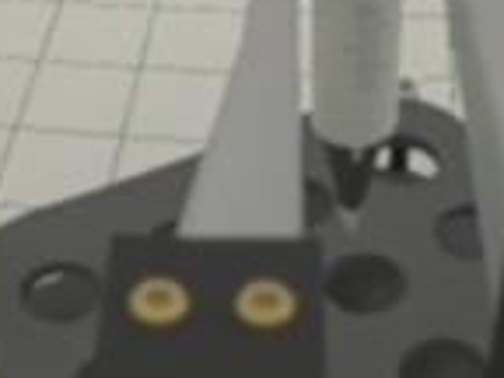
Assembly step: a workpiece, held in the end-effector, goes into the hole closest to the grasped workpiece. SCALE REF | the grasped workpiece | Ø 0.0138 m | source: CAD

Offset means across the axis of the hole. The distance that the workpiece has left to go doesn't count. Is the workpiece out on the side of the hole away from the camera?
Yes

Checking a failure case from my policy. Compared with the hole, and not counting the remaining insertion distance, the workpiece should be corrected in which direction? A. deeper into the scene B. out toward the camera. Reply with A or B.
B

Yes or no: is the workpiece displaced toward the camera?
No

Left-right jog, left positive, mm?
-3 mm

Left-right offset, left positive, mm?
3 mm
